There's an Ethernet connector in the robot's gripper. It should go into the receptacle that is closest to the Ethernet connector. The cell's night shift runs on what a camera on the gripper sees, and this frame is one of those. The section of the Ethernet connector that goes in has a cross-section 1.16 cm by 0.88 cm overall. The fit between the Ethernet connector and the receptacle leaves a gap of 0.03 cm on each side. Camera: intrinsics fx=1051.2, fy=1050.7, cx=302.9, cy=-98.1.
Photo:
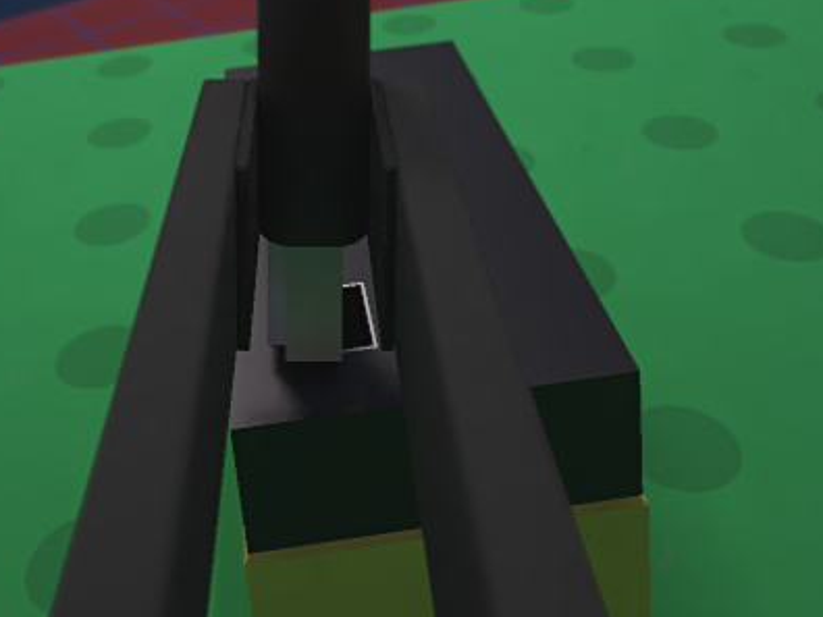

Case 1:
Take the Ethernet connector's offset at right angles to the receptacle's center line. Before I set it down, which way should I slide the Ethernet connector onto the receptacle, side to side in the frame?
Right
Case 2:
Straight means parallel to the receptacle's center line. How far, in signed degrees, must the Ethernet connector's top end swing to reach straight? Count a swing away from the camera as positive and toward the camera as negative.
-6°
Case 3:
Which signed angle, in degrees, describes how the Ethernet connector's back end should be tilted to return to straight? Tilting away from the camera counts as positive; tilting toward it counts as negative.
-6°
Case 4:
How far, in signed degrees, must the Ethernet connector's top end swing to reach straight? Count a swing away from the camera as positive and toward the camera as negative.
-6°
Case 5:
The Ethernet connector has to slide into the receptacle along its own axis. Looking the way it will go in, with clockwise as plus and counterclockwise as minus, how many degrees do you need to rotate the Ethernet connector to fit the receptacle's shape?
-4°
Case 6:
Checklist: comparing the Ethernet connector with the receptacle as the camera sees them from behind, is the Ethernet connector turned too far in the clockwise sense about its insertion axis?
Yes
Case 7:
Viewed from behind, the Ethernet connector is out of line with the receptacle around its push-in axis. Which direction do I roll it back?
Counterclockwise
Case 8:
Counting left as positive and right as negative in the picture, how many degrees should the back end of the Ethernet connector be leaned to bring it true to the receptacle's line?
6°
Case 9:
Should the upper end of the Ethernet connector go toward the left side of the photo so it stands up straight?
Yes
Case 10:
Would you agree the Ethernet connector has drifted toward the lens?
Yes
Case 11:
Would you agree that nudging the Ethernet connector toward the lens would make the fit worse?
Yes
